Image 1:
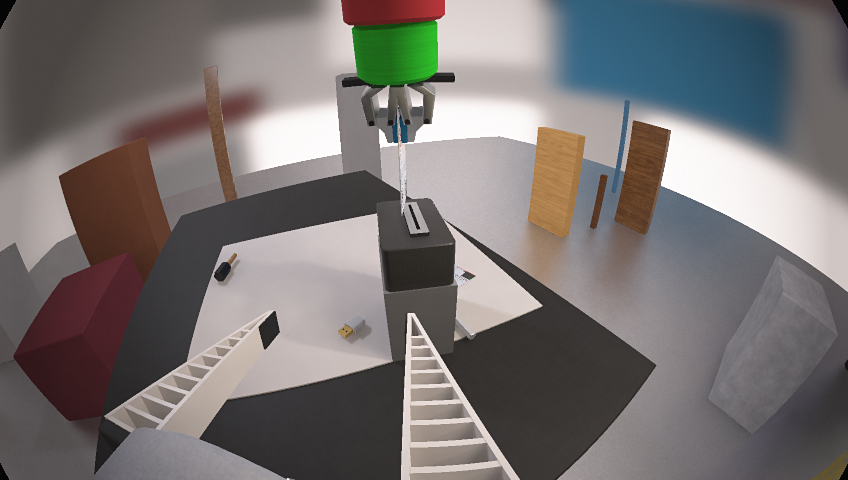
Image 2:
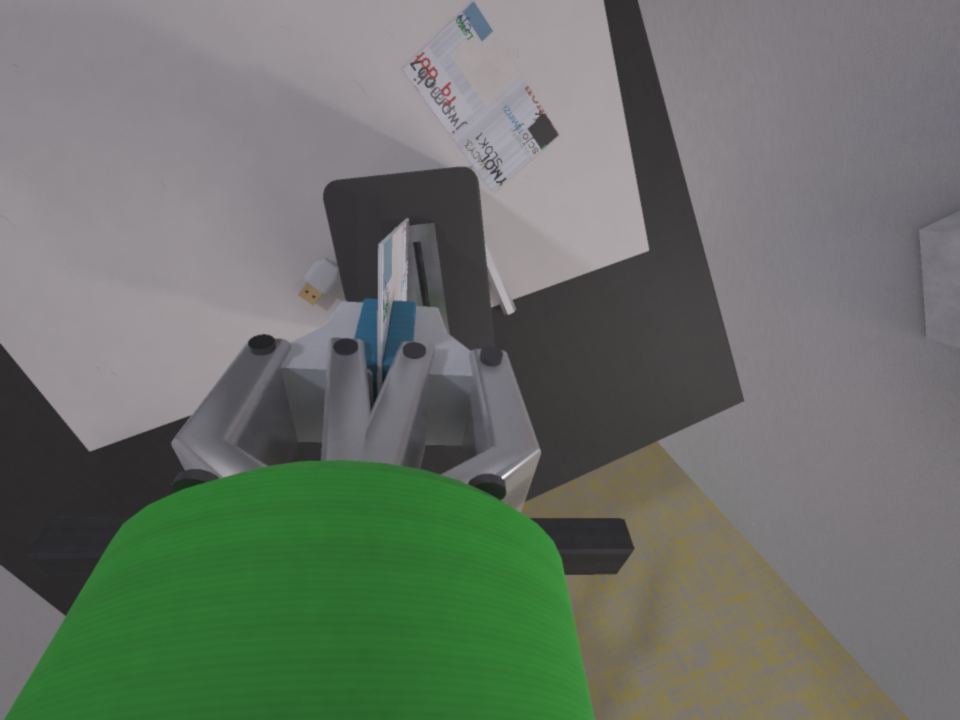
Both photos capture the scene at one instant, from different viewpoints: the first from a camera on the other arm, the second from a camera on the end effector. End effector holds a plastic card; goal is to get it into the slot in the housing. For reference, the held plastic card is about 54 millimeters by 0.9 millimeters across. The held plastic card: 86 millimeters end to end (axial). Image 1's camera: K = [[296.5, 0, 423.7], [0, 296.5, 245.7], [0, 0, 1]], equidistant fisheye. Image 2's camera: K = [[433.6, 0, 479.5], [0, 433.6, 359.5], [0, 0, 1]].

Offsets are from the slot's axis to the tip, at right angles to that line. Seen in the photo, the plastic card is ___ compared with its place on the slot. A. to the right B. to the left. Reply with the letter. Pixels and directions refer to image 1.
B
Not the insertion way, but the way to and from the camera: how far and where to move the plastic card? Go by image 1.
10 mm closer to the camera
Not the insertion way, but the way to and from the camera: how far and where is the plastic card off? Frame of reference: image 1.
10 mm too far from the camera
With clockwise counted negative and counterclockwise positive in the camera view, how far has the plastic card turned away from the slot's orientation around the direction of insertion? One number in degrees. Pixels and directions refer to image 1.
-11.1°
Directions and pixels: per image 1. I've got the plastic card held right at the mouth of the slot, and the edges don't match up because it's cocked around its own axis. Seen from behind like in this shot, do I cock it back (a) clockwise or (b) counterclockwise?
b
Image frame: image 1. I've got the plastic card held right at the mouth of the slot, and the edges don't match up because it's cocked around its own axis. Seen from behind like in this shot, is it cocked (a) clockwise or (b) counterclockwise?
a
